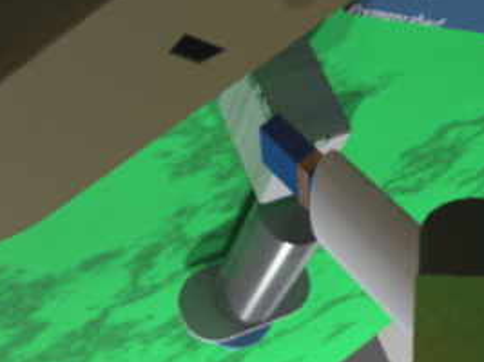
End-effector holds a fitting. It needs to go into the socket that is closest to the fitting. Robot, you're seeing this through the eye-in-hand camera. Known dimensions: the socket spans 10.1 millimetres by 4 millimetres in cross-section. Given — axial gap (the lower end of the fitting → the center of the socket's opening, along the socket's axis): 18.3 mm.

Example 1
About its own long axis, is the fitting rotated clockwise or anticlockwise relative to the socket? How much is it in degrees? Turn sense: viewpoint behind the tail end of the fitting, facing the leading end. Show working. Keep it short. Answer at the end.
Across its leading end, its midline runs from x=260, y=144 to x=278, y=135
Matched to the socket, that would run from x=263, y=148 to x=275, y=131
So it's rolled about 43° clockwise
So: Clockwise, 43 degrees

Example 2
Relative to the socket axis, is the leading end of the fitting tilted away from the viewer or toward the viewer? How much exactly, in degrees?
Away, 23 degrees

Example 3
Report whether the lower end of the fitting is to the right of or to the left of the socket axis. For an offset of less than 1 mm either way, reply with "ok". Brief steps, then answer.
Leading end at x=269, y=139, socket at x=195, y=50
Gap along the axis ≈ 18.3 mm
Pushed straight in, it lands at x=228, y=48
Its miss has a component of 31.4 px to the right
Scale that way ≈ 6.19 px/mm
Offset = 31.4 / 6.19 = 5.1 mm
So: Right

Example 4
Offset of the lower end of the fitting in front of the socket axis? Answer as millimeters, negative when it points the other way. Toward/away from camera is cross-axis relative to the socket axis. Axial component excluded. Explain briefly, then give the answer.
Leading end at x=269, y=139, socket at x=195, y=50
Gap along the axis ≈ 18.3 mm
Pushed straight in, it lands at x=228, y=48
Its miss has a component of 11.4 px away from the viewer
Scale that way ≈ 2.95 px/mm
Offset = 11.4 / 2.95 = 3.9 mm
So: -3.9
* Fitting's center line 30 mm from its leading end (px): x=383, y=250
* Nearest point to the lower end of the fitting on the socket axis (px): x=235, y=144
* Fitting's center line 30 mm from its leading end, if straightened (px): x=347, y=313
